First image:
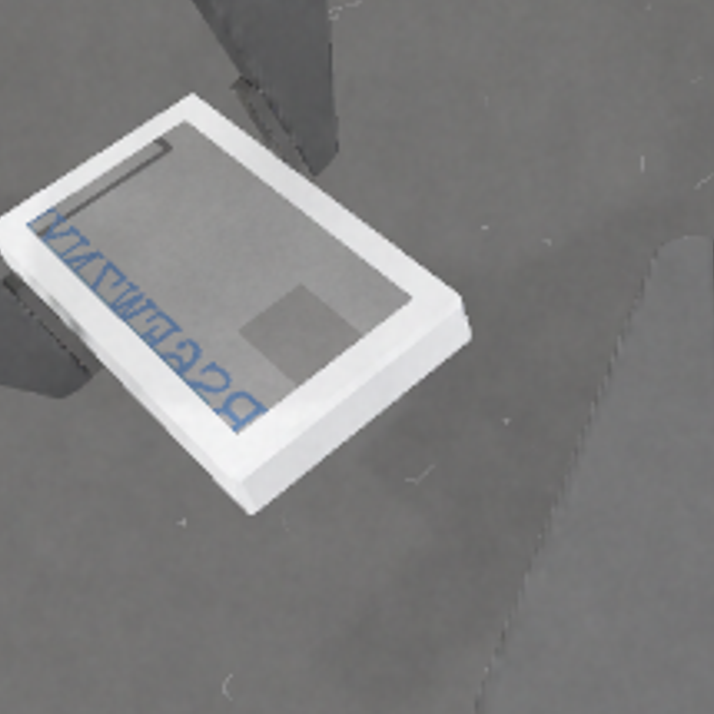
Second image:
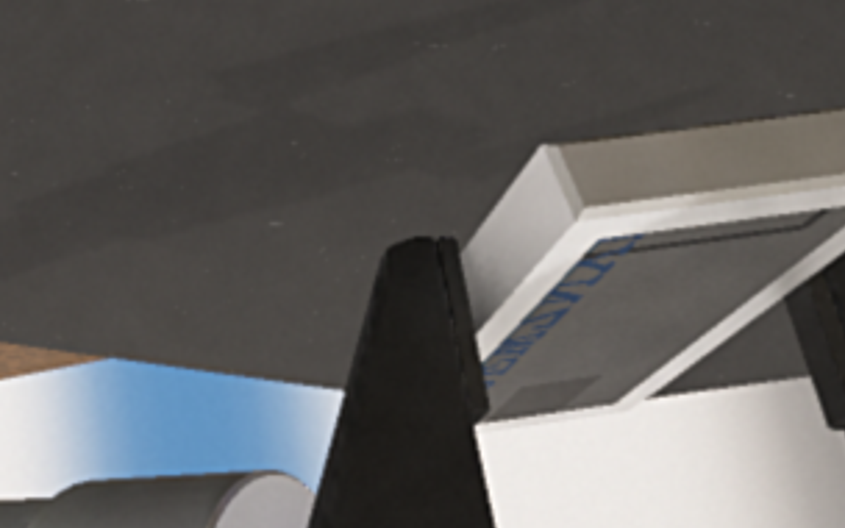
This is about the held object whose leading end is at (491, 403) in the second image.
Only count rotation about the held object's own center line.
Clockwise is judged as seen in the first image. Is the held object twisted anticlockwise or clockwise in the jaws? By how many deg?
Clockwise, 9.0 degrees

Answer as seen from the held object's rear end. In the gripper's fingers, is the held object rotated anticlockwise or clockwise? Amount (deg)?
Anticlockwise, 9.0 degrees

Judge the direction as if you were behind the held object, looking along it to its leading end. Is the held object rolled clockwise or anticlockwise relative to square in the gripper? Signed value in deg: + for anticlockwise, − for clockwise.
9.0
